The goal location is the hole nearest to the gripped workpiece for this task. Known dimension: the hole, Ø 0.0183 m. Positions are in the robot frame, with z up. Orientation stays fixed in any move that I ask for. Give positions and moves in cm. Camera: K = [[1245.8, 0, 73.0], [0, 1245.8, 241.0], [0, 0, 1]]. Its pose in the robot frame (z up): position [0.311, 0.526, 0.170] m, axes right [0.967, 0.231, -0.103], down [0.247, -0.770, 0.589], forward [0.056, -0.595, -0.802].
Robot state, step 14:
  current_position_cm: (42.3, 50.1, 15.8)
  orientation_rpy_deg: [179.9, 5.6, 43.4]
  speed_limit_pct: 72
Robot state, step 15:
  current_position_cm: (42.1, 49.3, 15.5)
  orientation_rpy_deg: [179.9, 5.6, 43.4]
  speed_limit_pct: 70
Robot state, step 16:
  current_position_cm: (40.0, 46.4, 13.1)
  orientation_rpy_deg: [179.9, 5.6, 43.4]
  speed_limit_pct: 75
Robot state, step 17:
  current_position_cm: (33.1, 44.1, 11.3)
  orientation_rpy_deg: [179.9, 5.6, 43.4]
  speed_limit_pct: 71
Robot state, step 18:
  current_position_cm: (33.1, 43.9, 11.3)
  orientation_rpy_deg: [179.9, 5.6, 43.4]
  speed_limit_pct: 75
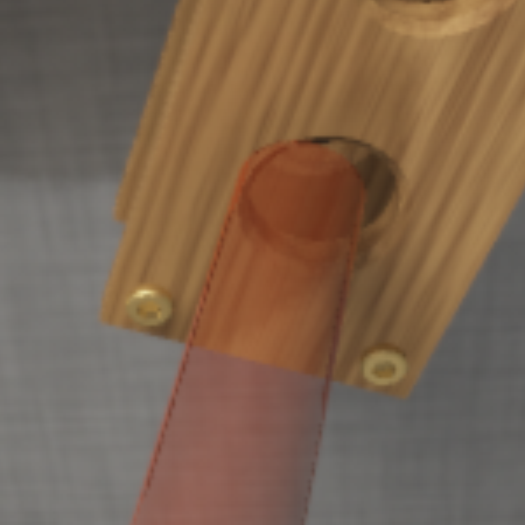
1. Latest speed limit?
75%
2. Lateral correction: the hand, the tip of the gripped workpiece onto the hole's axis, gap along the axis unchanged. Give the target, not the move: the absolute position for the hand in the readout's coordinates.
(33.6, 43.4, 11.3)
